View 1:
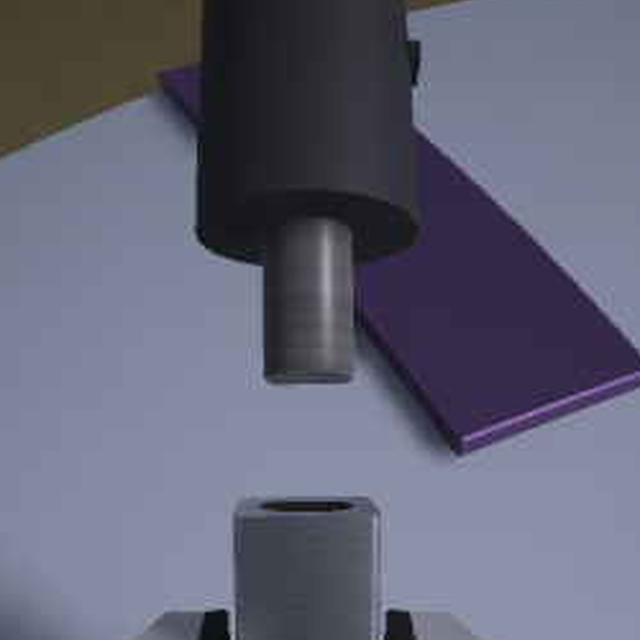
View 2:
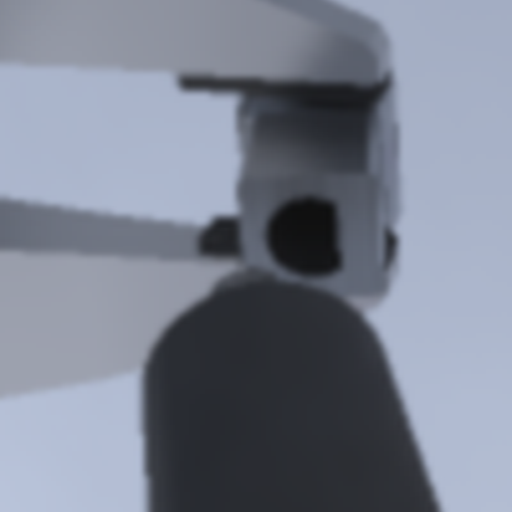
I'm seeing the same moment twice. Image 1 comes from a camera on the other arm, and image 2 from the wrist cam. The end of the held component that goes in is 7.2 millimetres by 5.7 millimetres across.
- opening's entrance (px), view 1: [306, 505]
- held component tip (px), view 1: [308, 379]
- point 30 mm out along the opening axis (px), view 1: [304, 162]
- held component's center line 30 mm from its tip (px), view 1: [305, 62]
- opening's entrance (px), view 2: [311, 238]
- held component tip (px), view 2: [250, 305]
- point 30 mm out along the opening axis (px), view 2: [287, 443]
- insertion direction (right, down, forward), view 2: [-0.07, -0.54, 0.84]
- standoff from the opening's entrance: 10.8 mm
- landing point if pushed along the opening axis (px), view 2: [262, 241]
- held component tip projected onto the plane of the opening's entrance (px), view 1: [309, 512]
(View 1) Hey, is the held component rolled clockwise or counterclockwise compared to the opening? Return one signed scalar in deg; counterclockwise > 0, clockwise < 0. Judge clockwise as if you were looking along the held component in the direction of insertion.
-3
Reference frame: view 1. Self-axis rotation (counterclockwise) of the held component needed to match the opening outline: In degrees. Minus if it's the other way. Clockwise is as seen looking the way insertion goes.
3
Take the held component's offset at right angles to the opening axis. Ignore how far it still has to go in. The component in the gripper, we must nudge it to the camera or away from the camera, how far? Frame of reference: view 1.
Away from the camera, 4.3 mm.
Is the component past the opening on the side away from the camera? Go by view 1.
No
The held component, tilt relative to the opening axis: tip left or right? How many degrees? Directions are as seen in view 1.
0 degrees
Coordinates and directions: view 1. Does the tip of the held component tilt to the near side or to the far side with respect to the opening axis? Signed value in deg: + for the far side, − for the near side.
-11
